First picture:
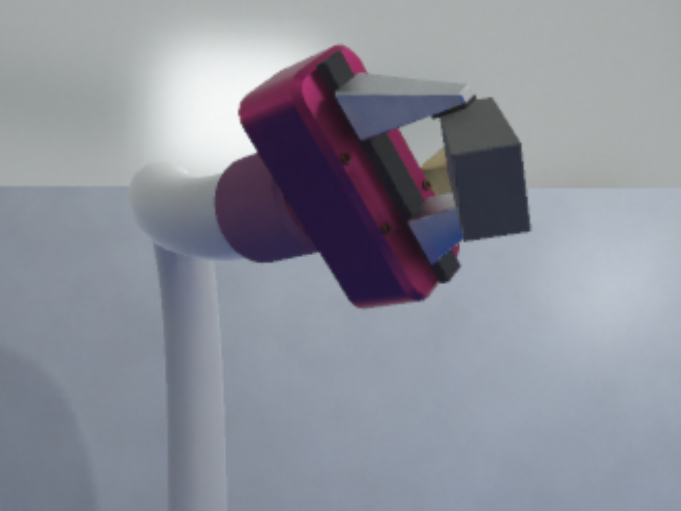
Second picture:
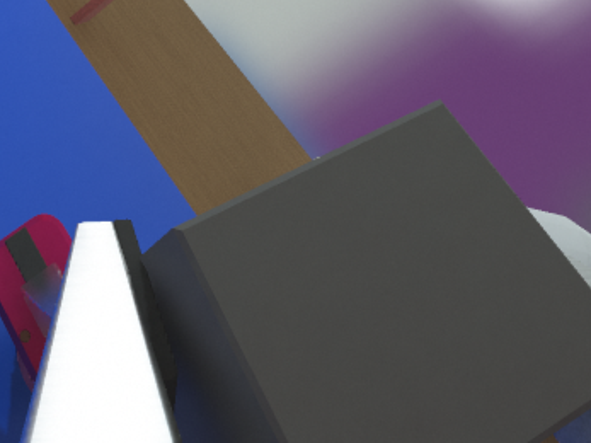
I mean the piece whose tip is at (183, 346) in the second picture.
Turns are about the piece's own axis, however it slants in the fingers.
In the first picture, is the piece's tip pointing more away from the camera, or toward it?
toward

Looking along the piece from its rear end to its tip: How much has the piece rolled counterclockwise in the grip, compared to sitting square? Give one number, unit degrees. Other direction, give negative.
19

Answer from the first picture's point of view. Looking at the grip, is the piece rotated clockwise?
yes
